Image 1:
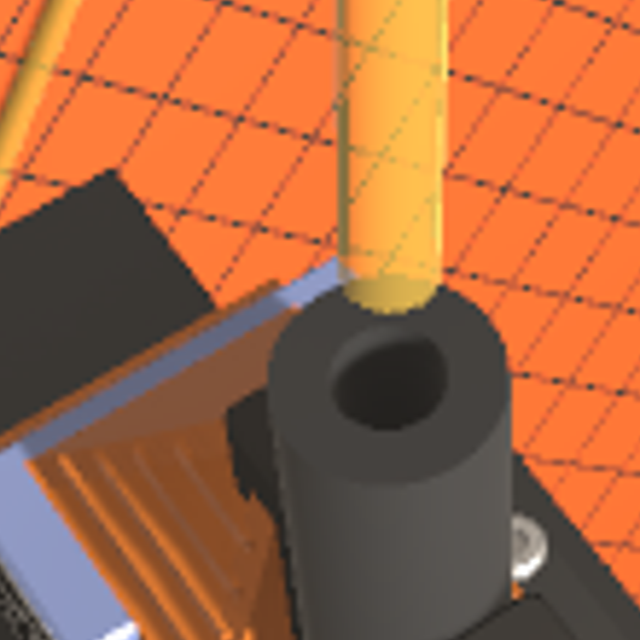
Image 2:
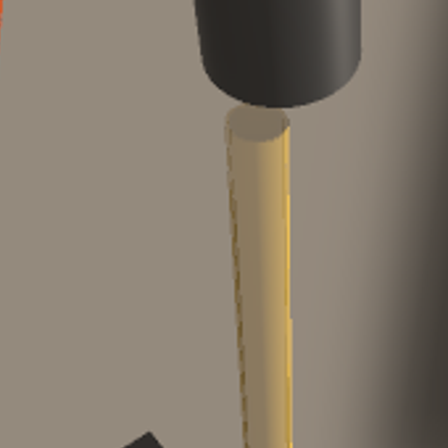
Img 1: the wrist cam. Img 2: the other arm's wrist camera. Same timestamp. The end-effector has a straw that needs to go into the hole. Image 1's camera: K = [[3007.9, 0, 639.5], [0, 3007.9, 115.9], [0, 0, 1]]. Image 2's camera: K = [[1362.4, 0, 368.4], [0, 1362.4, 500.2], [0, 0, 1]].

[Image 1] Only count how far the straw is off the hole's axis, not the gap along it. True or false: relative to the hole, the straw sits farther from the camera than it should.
True
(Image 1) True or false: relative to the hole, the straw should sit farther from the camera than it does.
False
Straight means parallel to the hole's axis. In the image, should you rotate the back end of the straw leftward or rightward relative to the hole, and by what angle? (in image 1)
Leftward, 3°
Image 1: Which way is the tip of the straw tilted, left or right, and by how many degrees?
Left, 3 degrees
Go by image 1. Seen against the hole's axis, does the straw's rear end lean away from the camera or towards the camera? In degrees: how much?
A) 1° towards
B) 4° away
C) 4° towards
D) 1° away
B
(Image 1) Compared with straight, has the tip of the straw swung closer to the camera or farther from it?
closer
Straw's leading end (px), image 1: (388, 271)
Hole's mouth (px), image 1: (388, 377)
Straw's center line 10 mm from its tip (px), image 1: (390, 148)
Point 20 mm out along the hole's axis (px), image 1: (371, 162)
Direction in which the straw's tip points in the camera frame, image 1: [-0.07, 0.63, 0.77]
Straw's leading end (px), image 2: (256, 121)
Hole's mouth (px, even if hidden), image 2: (281, 51)
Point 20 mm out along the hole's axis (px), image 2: (293, 224)
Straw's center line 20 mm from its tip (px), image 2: (262, 293)
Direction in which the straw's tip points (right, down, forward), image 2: [0.04, -0.58, -0.82]
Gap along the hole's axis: 6 mm
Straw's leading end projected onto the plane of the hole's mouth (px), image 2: (251, 67)
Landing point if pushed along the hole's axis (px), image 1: (393, 329)
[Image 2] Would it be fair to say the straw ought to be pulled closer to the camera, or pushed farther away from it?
pushed
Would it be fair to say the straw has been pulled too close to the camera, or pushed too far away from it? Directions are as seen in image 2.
pulled
